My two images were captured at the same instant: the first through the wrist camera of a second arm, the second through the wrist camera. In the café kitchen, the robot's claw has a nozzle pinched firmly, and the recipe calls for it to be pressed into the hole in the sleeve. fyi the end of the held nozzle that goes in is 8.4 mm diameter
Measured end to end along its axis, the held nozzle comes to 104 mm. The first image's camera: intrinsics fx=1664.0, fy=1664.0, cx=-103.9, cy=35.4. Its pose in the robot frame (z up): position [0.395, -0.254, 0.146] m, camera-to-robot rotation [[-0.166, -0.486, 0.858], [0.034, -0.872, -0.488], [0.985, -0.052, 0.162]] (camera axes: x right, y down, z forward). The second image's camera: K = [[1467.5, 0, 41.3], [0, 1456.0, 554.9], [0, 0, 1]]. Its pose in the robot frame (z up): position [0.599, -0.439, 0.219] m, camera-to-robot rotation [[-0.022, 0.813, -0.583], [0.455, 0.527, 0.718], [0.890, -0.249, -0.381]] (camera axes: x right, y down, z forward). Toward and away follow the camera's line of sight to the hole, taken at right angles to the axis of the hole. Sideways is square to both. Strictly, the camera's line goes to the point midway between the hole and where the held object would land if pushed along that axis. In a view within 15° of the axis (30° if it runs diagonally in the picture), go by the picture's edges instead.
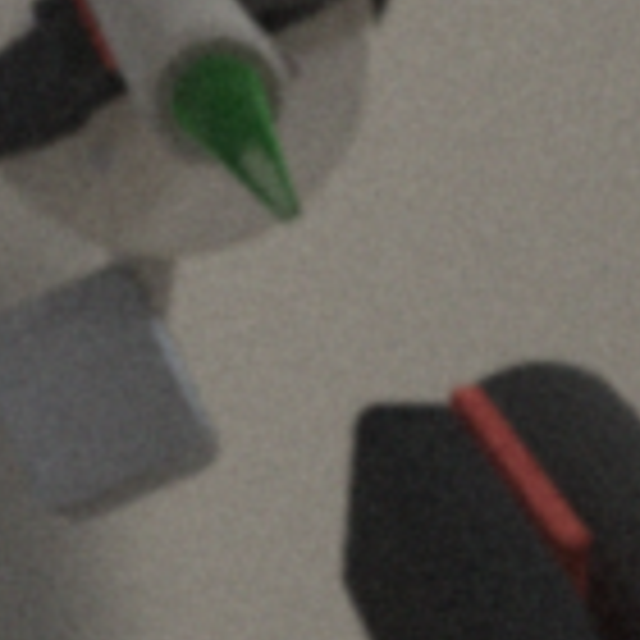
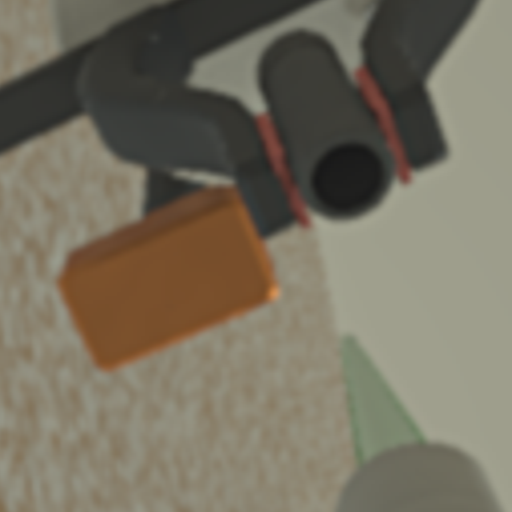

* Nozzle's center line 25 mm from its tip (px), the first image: [226, 114]
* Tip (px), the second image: [347, 341]
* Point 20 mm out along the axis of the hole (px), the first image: [423, 308]
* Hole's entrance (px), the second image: [347, 177]
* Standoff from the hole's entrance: 31.0 mm
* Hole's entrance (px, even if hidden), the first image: [531, 453]
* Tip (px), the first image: [289, 214]
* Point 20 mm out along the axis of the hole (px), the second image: [380, 248]

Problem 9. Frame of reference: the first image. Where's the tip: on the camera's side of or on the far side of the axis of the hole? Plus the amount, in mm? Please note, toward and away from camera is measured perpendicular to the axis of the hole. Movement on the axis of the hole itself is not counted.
6.2 mm to the camera's side
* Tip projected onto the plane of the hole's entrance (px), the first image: [414, 409]

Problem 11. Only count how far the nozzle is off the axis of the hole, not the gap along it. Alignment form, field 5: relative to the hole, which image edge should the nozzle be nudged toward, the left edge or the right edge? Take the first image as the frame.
Right edge

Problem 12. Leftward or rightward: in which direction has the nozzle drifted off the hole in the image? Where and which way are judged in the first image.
Leftward
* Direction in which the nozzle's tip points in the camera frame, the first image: [0.00, 0.25, -0.97]
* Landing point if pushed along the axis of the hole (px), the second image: [301, 220]

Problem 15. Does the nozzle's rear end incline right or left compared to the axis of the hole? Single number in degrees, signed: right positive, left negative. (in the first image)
0

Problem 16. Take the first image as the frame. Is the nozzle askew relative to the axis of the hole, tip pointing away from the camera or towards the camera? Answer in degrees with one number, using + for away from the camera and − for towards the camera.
0

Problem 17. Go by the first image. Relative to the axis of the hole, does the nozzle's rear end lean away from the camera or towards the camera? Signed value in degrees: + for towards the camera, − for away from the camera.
0
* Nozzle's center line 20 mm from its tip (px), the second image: [387, 441]

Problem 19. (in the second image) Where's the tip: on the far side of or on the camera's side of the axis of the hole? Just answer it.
Far side

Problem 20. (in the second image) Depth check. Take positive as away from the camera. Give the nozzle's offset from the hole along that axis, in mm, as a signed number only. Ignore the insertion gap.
+2.6
